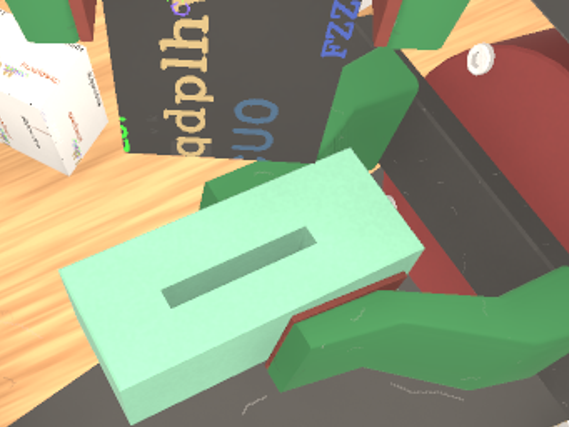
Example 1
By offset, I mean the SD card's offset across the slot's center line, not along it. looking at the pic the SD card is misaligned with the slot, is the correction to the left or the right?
to the right

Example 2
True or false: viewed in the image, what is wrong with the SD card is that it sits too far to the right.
False

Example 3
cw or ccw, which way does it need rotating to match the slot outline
ccw

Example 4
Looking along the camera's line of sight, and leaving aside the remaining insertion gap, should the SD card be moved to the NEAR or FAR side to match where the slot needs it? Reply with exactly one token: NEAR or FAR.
NEAR

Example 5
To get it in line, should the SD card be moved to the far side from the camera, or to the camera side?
To the camera side, 4.8 mm.

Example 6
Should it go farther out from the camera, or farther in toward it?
Farther in toward the camera, 4.8 mm.
